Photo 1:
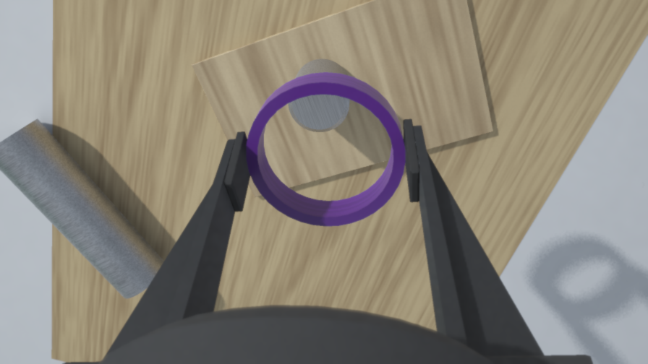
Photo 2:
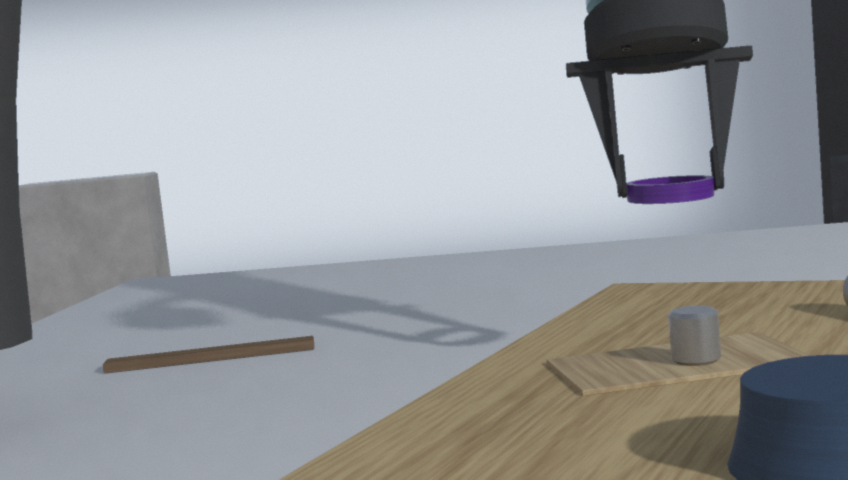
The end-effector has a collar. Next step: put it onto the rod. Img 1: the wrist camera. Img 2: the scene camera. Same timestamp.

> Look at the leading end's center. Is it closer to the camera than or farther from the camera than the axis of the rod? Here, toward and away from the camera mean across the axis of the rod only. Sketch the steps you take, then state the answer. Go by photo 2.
Photo 2: leading end at (670, 198), rod at (692, 309)
Photo 1: leading end at (327, 145), rod at (318, 105)
Let g be the gap along the axis, d the offset away from photo 2's camera, and s the offset to the right in photo 2
s ≈ -7.0 mm
In photo 2 it looks 56.1 mm out along the axis: 0.98 g + 0.2 d = 56.1
In photo 1 it looks 10.6 mm out along the axis: 0.35 g + 0.92 d + 0.19 s = 10.6
Solving: g = 59.2 mm, d = -9.6 mm
So: closer
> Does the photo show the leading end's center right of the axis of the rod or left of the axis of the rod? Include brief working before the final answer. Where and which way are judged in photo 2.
Leading end at (670, 198), rod at (692, 309)
Gap along the axis ≈ 59.1 mm
Pushed straight on, it lands at (678, 314)
Its miss has a component of 14.1 px left
Scale that way ≈ 2.01 px/mm
Offset = 14.1 / 2.01 = 7.0 mm
So: left
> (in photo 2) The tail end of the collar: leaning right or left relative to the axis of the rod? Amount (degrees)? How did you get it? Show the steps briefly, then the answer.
Leading end at (670, 198)
10 mm back along its center line: (669, 178)
If it were straight, that would be at (668, 178)
The difference has a component of 0.2 px right
At about 2.05 px/mm, that's 0.2 / 2.05 = 0.1 mm
Its tail end leans asin(0.1 / 10) = 1° that way, so its leading end points left
So: right, 1°
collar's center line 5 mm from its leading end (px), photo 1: (325, 153)
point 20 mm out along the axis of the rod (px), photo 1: (314, 124)
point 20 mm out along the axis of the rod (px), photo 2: (689, 271)
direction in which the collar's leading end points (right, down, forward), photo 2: [0.09, 0.99, 0.13]
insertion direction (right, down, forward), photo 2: [0.10, 0.99, 0.12]
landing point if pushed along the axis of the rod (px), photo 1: (335, 83)
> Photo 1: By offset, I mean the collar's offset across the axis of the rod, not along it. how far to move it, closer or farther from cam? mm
farther, 10.3 mm
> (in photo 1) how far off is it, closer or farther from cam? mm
closer, 10.3 mm
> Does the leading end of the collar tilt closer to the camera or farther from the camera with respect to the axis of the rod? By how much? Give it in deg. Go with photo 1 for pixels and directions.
0°
